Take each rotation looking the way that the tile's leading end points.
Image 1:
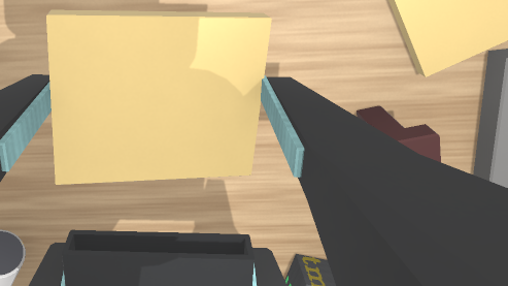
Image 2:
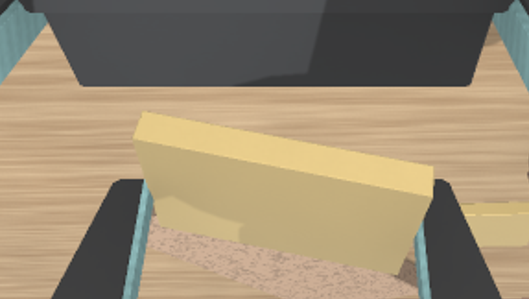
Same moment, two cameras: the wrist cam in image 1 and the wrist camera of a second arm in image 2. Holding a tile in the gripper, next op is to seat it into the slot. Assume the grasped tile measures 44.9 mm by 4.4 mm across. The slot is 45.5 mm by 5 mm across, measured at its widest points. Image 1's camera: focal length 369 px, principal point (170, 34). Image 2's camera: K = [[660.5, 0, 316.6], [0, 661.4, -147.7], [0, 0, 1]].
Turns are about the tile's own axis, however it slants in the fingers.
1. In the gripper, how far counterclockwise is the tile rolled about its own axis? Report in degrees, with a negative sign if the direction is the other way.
10
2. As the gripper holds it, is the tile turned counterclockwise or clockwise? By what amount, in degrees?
10° counterclockwise
